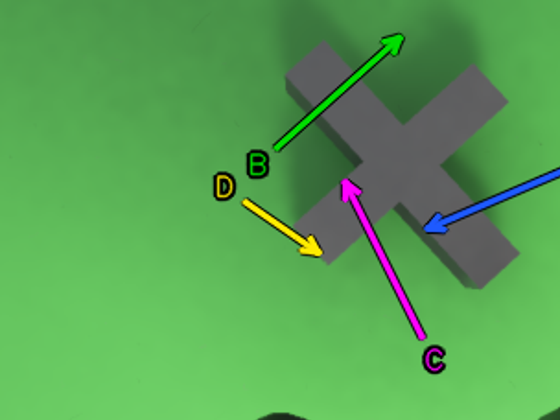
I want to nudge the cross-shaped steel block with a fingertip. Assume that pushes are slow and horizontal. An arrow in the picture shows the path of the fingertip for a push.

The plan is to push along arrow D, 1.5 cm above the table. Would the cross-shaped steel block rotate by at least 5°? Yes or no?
Yes

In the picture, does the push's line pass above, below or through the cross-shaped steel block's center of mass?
Below it

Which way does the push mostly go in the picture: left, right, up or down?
right

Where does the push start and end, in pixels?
From [245, 202] to [318, 252]
